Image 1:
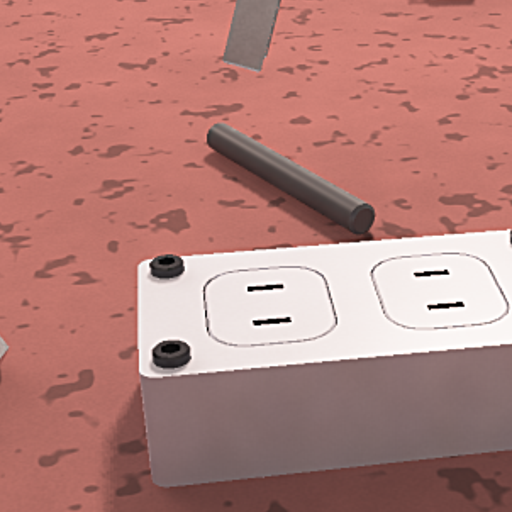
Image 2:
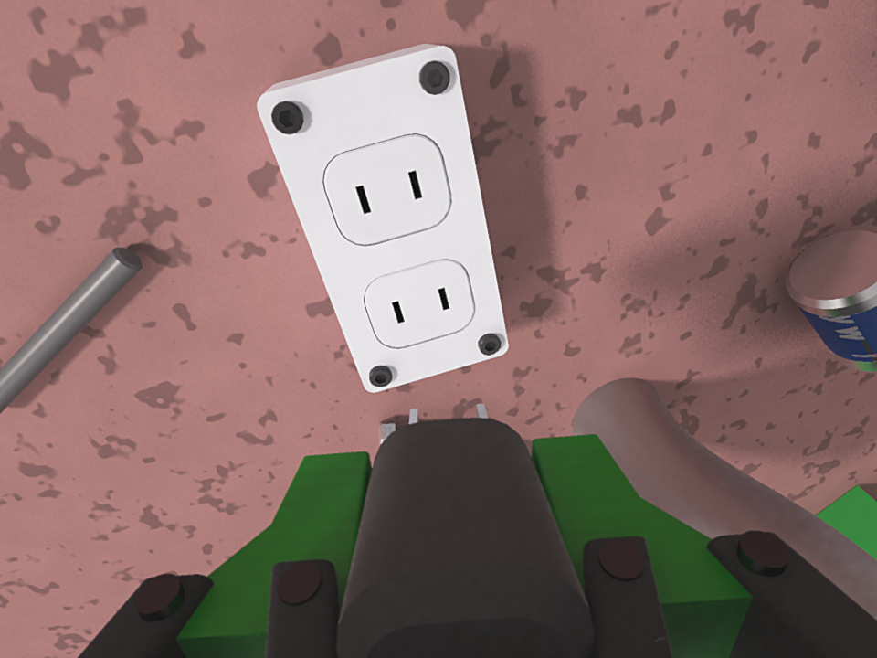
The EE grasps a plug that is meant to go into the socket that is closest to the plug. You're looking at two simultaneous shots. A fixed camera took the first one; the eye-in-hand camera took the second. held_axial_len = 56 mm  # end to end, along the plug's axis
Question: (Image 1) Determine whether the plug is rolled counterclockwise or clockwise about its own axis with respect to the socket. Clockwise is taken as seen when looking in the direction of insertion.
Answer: clockwise
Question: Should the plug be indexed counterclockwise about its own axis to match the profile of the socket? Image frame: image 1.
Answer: yes
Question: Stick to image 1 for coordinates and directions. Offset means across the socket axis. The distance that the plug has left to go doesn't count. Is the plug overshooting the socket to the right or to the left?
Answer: left
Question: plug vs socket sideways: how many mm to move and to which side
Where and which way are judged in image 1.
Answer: 2 mm, right
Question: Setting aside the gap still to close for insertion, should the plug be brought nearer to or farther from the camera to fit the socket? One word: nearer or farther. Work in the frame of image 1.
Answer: nearer
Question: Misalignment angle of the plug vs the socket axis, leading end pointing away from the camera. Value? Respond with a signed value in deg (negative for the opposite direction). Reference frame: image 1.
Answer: -7
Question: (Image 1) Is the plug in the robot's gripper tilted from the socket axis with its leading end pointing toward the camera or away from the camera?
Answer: toward
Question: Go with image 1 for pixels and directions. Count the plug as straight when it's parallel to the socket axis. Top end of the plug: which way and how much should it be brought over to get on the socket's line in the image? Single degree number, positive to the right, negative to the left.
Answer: -17°
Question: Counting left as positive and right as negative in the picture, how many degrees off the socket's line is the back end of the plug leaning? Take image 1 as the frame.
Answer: -17°
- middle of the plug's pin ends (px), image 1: (245, 59)
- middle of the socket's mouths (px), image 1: (268, 304)
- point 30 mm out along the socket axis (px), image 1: (259, 149)
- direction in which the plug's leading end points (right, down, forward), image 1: [-0.28, 0.90, 0.34]
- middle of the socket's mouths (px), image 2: (421, 305)
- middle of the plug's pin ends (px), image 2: (448, 420)
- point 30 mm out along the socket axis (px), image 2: (441, 368)
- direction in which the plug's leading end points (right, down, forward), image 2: [-0.01, -0.25, 0.97]
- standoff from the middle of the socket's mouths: 45 mm
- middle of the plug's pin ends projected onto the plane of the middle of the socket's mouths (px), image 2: (415, 312)
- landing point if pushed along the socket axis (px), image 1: (259, 299)
